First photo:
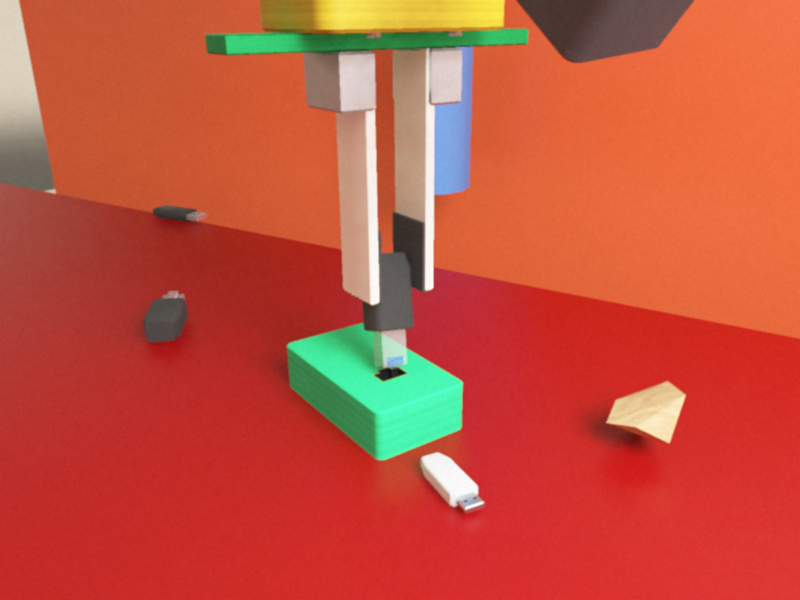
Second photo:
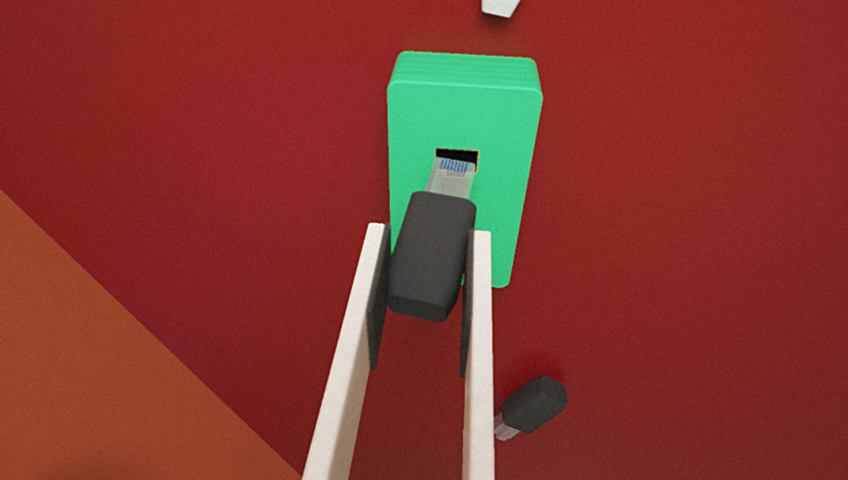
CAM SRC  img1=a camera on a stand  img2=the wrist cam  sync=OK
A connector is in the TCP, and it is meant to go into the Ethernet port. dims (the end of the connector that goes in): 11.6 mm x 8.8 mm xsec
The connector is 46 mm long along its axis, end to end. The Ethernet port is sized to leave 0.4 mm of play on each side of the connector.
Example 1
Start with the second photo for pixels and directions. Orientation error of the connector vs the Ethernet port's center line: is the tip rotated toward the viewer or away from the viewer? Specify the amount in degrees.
Toward, 18°
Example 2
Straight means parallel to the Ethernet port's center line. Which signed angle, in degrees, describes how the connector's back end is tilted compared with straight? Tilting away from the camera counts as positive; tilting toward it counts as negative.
+18°
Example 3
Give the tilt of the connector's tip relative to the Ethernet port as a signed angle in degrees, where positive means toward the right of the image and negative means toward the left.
+9°
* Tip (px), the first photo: [391, 365]
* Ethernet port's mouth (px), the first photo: [390, 374]
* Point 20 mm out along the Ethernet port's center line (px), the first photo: [389, 329]
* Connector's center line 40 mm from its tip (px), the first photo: [385, 268]
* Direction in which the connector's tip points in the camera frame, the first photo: [0.06, 1.00, 0.04]
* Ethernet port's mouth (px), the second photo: [456, 160]
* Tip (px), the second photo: [455, 167]
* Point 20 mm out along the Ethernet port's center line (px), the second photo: [453, 200]
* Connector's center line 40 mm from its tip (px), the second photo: [422, 287]
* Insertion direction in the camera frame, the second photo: [0.09, -0.64, 0.76]
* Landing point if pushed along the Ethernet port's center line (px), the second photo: [455, 159]
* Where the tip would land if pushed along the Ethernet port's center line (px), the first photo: [391, 374]
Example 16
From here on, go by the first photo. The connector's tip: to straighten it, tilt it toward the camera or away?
Away, by 20°.
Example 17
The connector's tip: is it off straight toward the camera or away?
Toward, by 20°.
